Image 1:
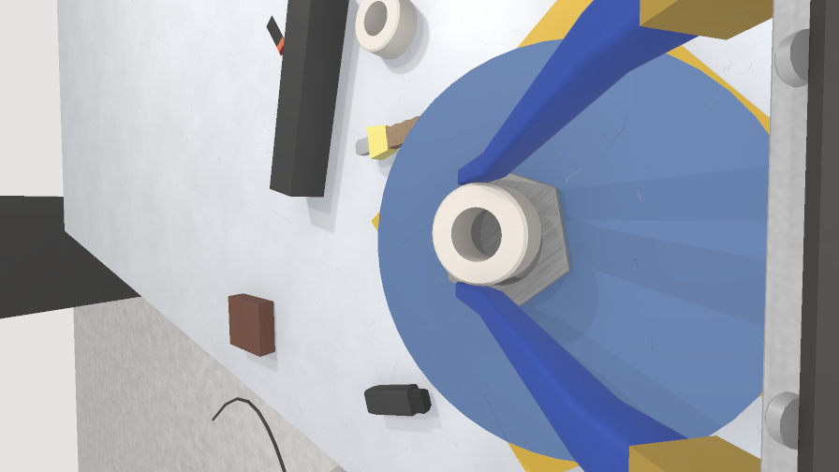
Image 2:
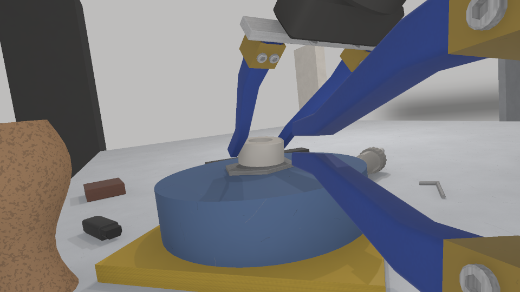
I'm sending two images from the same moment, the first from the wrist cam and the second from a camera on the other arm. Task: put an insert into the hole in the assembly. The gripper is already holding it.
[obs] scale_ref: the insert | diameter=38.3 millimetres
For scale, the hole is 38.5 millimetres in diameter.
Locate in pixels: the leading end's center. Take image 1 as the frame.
[493, 232]
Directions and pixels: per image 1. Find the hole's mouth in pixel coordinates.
[496, 238]
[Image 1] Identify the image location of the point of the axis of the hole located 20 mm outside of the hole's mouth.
[471, 242]
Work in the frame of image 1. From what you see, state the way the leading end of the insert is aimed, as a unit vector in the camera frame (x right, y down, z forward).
[0.54, -0.05, 0.84]
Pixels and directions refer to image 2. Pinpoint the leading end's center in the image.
[261, 161]
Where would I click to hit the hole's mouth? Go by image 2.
[259, 163]
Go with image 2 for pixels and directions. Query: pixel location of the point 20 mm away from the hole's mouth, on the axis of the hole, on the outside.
[256, 140]
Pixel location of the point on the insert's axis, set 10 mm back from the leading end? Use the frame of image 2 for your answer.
[260, 149]
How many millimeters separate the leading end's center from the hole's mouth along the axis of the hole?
1.9 mm
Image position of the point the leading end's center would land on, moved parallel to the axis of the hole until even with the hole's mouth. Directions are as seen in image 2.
[261, 163]
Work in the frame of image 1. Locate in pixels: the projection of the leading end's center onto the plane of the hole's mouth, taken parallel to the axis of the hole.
[495, 232]
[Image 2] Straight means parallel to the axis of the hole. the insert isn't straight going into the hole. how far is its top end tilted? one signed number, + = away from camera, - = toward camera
-4°
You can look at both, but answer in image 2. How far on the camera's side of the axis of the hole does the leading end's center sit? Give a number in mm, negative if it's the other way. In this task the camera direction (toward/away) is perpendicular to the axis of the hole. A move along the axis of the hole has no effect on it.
-1.5
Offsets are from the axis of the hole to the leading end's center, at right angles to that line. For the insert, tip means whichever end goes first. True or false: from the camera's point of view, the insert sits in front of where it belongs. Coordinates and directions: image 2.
False
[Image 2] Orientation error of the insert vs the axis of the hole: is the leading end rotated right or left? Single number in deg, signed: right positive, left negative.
-3
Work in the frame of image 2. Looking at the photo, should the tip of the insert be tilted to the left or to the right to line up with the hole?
To the right.
